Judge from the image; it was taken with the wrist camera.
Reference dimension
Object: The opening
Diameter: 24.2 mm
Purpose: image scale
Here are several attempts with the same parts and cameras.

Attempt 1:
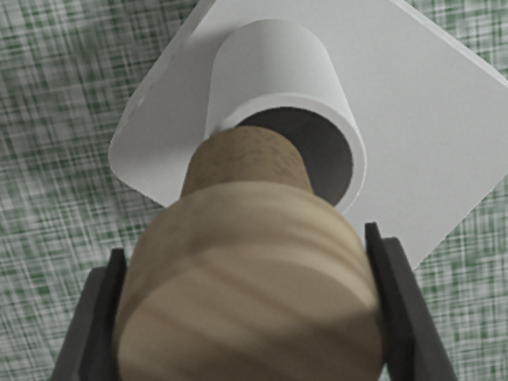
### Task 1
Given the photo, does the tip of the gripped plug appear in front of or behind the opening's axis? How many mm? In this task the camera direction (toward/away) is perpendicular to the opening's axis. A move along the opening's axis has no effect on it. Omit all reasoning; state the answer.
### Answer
0.7 mm behind

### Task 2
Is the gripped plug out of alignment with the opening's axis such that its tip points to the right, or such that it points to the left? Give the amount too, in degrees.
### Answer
0 deg

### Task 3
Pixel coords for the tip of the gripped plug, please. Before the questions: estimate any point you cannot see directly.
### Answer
(246, 177)

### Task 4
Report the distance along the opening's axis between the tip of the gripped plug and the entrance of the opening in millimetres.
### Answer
0.6 mm

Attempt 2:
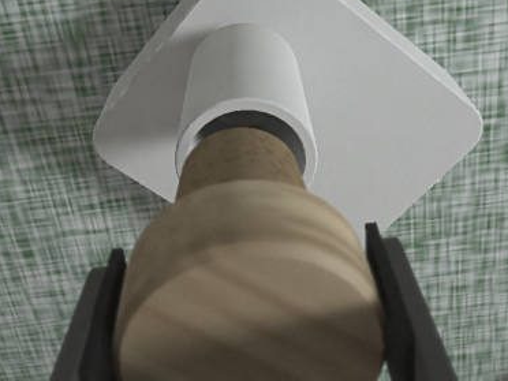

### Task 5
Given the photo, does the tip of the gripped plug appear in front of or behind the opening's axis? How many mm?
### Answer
6.8 mm in front

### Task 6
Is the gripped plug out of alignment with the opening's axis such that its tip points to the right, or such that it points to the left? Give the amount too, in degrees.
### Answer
2 deg left

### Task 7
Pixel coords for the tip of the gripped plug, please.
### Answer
(240, 179)

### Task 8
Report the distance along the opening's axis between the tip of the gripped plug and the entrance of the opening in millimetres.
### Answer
15.8 mm

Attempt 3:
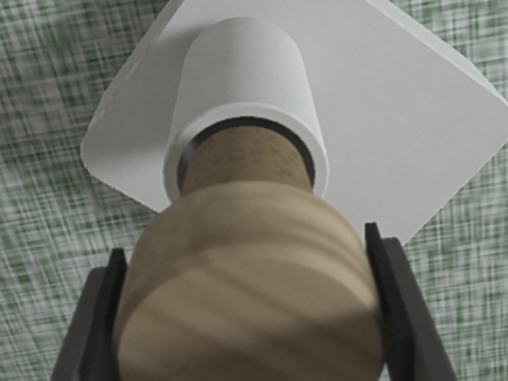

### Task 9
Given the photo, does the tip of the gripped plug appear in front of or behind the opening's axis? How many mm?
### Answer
0.0 mm

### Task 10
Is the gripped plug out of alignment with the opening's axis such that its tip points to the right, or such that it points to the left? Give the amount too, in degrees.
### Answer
0 deg

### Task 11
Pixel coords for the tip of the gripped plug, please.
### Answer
(246, 177)

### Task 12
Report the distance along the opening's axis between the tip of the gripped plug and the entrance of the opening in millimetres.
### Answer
0.2 mm

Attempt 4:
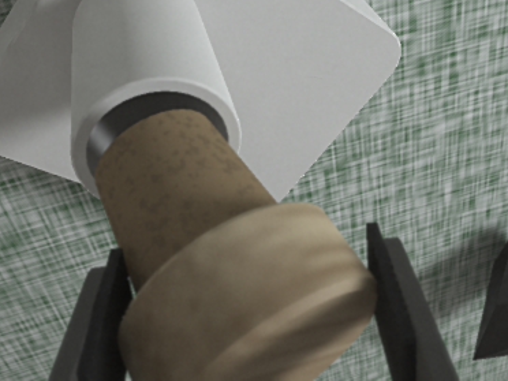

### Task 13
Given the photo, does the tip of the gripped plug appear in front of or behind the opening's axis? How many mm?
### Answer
2.5 mm in front

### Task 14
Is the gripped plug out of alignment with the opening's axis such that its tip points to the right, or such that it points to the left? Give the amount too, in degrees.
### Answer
16 deg left

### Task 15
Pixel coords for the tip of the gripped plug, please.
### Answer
(156, 157)

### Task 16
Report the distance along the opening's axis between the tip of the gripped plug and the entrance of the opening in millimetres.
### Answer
4.7 mm

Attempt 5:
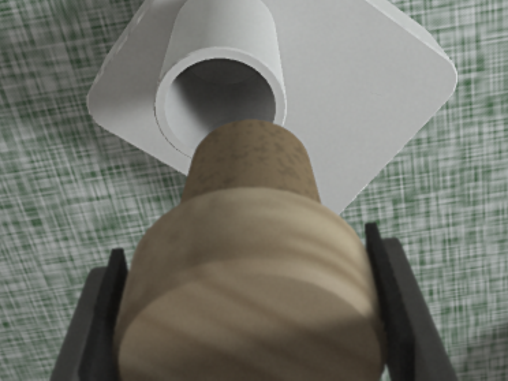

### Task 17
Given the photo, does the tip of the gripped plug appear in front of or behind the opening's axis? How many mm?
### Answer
3.5 mm in front

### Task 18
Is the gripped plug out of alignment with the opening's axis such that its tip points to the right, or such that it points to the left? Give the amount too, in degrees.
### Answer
1 deg right

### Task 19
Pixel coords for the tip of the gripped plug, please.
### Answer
(250, 169)

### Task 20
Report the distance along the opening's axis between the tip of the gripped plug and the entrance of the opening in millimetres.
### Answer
28.1 mm

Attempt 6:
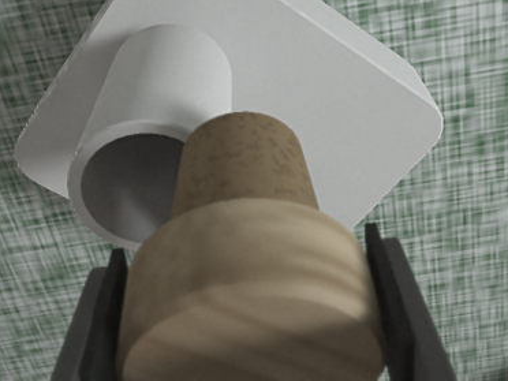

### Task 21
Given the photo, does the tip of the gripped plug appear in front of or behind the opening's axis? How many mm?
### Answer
9.4 mm in front

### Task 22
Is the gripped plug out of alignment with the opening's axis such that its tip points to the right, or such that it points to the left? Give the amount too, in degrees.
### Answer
2 deg left

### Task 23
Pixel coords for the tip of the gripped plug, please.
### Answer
(242, 159)

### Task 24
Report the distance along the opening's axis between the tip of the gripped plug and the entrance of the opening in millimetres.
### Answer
1.6 mm

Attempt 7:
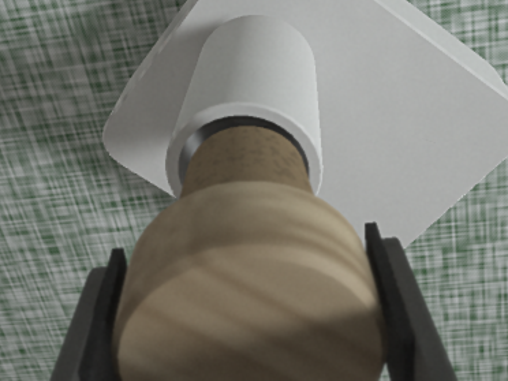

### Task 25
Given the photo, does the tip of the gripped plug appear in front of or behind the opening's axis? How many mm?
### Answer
2.6 mm in front

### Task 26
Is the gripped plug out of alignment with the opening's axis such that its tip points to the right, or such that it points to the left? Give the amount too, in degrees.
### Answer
5 deg left

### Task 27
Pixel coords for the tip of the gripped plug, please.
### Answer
(246, 177)

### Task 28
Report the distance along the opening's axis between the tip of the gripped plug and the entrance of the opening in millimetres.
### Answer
5.1 mm

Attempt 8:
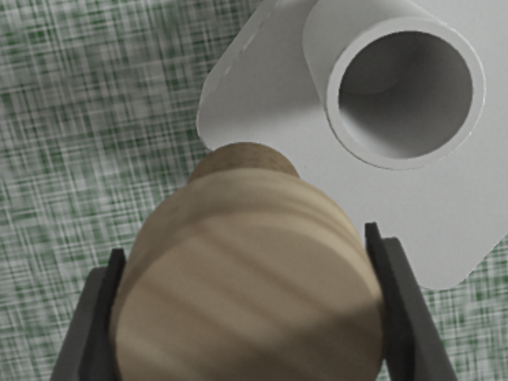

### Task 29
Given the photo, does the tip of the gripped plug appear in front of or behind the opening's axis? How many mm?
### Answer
6.9 mm behind

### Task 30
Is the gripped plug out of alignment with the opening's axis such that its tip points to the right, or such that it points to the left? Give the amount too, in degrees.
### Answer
2 deg left

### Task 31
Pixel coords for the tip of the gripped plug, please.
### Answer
(244, 197)

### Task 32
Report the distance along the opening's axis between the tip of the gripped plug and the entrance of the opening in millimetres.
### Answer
5.5 mm
